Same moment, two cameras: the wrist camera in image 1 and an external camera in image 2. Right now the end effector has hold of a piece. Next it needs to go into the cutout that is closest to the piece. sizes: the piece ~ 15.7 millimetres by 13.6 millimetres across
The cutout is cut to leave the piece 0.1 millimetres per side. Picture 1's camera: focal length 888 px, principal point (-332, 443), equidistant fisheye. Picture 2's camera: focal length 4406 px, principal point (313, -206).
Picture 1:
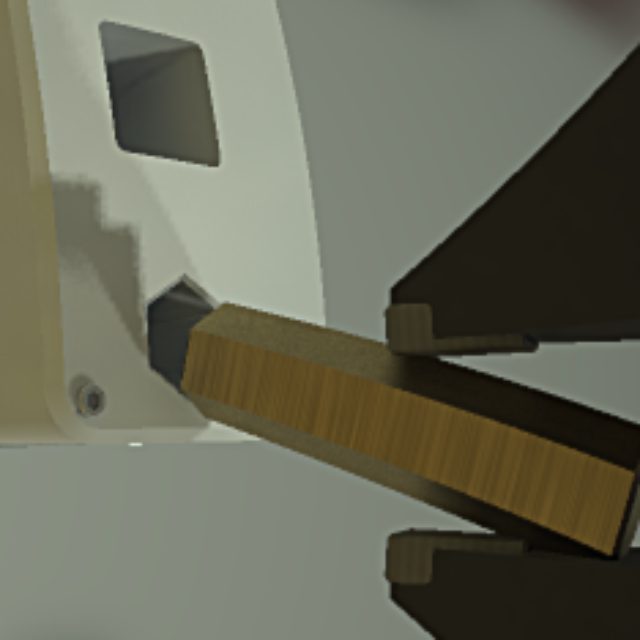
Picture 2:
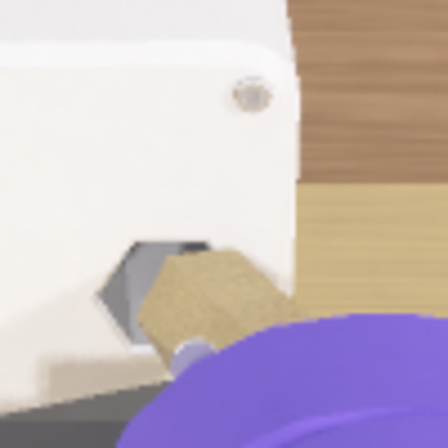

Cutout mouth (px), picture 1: (189, 337)
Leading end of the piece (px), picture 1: (210, 359)
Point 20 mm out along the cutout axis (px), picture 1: (291, 321)
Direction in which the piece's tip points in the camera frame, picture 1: [-0.34, -0.29, 0.90]
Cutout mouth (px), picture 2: (168, 297)
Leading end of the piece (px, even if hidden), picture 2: (198, 306)
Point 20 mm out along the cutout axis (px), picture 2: (178, 399)
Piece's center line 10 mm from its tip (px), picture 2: (230, 337)
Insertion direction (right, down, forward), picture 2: [-0.08, -0.46, 0.89]
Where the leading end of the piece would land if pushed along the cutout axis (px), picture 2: (197, 290)
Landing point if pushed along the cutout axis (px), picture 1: (195, 360)
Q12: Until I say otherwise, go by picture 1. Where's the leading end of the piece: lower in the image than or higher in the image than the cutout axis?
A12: Lower
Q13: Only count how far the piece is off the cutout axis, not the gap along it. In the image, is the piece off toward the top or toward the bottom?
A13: Bottom
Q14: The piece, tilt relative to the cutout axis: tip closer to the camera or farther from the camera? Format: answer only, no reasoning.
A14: Closer
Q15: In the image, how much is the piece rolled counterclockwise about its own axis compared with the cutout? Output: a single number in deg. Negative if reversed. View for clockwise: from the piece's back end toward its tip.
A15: -1.0
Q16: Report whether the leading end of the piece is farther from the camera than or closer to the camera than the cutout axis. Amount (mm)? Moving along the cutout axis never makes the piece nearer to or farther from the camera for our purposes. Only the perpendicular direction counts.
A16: 0 mm
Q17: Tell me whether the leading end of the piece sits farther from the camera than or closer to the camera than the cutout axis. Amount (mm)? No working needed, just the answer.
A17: 0 mm
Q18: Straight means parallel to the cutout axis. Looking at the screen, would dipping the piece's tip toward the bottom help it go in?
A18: Yes
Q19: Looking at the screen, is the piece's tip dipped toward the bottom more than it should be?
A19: No
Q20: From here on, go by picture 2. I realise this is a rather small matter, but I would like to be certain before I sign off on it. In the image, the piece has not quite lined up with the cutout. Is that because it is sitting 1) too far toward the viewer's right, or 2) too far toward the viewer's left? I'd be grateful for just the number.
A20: 1
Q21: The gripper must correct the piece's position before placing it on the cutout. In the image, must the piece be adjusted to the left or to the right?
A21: To the left
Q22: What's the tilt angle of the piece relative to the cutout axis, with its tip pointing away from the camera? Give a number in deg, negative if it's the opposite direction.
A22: 11.2
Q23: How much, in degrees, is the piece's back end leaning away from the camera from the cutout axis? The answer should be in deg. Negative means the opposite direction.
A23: -11.2
